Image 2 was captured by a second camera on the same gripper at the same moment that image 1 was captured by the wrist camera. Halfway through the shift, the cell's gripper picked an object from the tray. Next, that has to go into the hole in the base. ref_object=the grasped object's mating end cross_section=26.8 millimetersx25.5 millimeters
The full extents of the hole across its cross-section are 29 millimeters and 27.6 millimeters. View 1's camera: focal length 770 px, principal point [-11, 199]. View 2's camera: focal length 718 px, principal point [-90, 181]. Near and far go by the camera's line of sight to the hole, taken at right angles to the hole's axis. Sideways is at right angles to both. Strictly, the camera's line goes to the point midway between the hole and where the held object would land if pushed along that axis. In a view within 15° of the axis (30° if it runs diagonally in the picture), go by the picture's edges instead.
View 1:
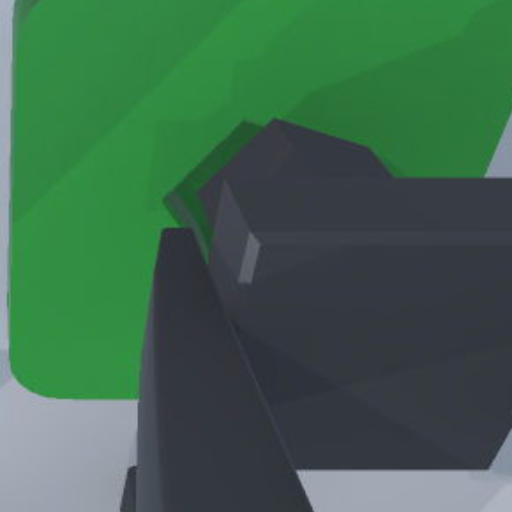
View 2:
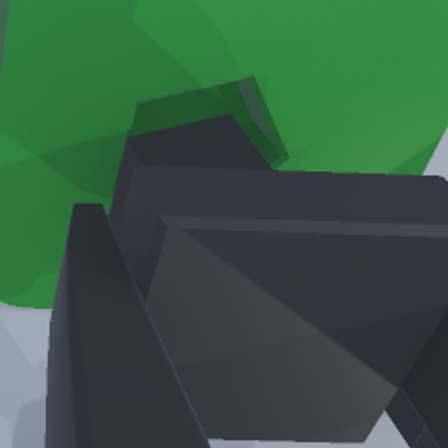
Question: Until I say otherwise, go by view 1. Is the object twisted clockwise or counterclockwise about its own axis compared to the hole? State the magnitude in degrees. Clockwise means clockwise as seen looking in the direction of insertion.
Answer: 0°

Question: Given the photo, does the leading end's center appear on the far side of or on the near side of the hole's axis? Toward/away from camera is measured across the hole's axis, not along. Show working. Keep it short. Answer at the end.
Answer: View 1: leading end at [281, 187], hole at [258, 200]
View 2: leading end at [180, 177], hole at [197, 154]
Let g be the gap along the axis, d the offset away from view 1's camera, and s the offset to the right in view 1
s ≈ 4.2 mm
In view 1 it looks -0.3 mm out along the axis: 0.62 g + 0.78 d - 0.02 s = -0.3
In view 2 it looks 2.0 mm out along the axis: 0.61 g - 0.79 d - 0.09 s = 2.0
Solving: g = 1.7 mm, d = -1.7 mm
Final answer: Near side

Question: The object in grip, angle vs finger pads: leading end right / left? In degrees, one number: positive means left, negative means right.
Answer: 0
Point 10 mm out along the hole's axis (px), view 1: [276, 236]
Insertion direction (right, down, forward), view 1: [0.00, -0.56, 0.83]
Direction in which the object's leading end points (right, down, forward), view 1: [0.00, -0.56, 0.83]
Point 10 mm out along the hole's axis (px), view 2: [217, 187]
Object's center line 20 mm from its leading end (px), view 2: [221, 250]
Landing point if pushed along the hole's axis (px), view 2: [177, 171]
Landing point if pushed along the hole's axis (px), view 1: [278, 182]
